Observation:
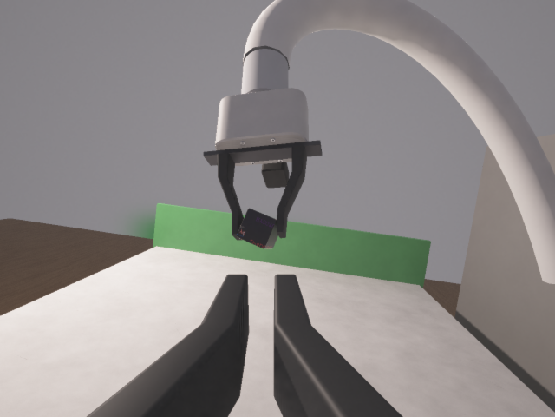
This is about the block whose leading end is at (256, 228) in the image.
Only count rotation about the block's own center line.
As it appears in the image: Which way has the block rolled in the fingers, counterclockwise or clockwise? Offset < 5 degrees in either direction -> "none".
clockwise
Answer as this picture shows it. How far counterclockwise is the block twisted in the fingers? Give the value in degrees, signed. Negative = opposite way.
-25.7
